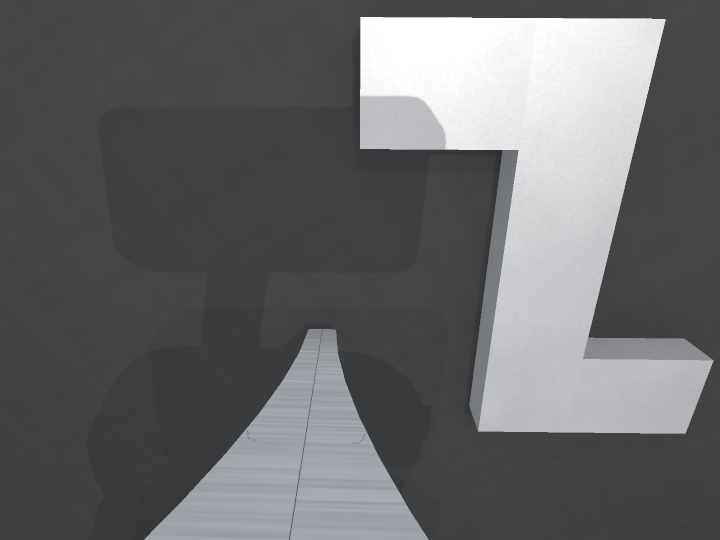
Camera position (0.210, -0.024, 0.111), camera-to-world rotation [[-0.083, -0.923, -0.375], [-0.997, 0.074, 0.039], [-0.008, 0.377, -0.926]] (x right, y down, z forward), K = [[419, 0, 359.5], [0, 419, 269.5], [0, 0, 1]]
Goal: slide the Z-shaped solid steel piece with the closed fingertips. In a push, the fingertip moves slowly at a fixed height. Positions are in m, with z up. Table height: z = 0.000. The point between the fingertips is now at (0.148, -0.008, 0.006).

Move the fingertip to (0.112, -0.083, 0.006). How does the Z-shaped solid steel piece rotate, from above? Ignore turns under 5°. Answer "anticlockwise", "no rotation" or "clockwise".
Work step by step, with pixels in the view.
The push goes from (322, 335) to (573, 418).
In the view, it goes mostly right.
The center of mass is at (544, 257).
The push's line passes below the center of mass.
Pushing right, below the center of mass, turns it counterclockwise.
Answer: anticlockwise
